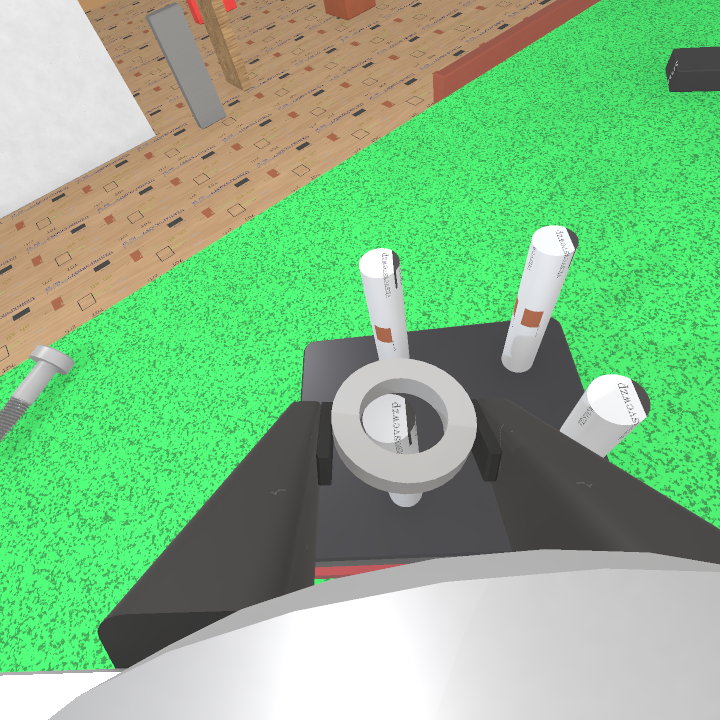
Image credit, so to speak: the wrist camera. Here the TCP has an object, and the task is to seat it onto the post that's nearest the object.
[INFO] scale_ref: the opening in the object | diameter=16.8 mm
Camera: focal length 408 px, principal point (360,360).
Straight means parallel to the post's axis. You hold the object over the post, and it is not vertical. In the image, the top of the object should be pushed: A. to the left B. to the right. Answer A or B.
A
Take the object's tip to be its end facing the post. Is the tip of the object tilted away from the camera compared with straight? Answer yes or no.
no
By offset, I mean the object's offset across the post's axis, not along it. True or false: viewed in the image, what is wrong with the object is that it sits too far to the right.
True
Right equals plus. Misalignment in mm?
2 mm
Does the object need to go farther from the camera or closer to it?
Farther from the camera, by 4 mm.
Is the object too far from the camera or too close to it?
Too close to the camera, by 4 mm.
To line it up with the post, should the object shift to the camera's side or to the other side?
the other side
